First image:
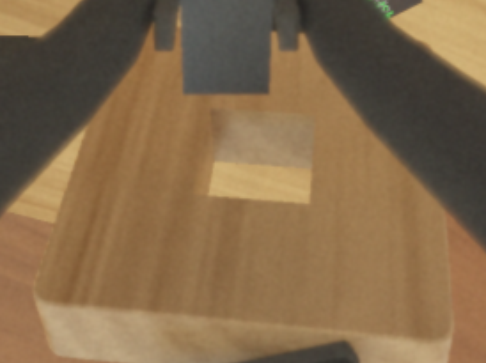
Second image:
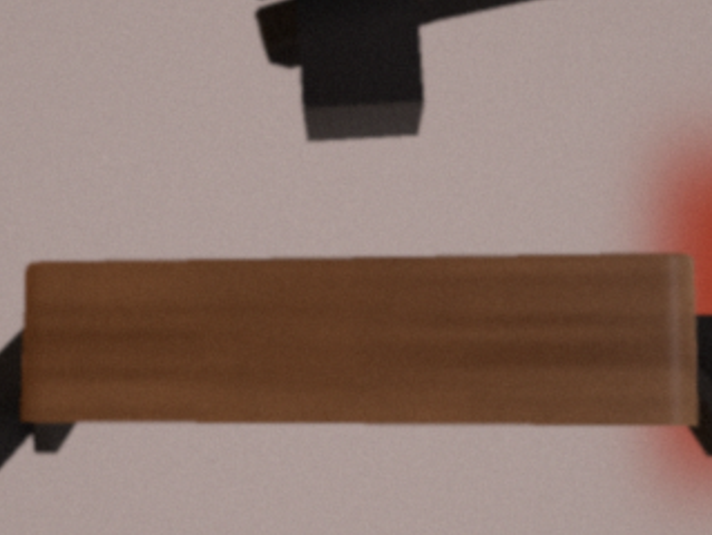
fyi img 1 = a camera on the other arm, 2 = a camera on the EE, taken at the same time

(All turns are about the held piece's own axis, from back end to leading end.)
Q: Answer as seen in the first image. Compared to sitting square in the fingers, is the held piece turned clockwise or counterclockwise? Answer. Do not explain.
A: clockwise
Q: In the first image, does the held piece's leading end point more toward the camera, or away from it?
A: toward
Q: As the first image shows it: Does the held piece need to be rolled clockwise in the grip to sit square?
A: no
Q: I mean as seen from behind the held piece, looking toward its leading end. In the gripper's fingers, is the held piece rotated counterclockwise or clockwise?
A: counterclockwise
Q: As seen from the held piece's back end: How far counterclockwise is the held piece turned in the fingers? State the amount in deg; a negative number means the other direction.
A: 6
